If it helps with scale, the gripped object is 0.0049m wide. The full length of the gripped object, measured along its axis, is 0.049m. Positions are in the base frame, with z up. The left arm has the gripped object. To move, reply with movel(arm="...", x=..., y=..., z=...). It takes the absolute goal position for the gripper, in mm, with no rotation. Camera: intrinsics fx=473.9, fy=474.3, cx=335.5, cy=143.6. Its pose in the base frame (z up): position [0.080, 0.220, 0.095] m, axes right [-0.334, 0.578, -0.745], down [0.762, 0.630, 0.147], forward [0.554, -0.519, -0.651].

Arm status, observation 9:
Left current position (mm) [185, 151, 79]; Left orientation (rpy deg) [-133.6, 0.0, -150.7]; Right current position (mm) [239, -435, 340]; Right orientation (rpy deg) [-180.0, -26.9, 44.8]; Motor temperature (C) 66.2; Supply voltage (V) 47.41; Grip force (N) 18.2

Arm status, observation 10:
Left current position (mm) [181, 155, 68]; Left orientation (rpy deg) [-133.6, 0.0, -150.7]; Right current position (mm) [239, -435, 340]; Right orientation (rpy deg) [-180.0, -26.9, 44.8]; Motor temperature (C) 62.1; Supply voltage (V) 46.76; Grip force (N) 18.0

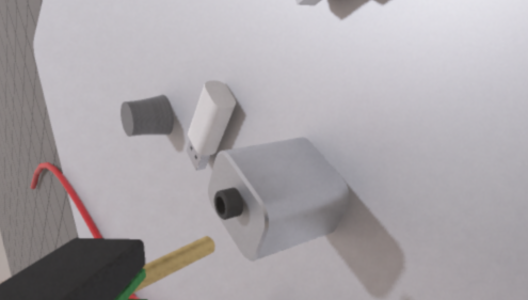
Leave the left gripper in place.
movel(arm="left", x=181, y=155, z=68)

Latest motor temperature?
62.1 C

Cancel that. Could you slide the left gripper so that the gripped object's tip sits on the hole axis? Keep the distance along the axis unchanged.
movel(arm="left", x=178, y=146, z=68)

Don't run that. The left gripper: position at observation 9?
[185, 151, 79]
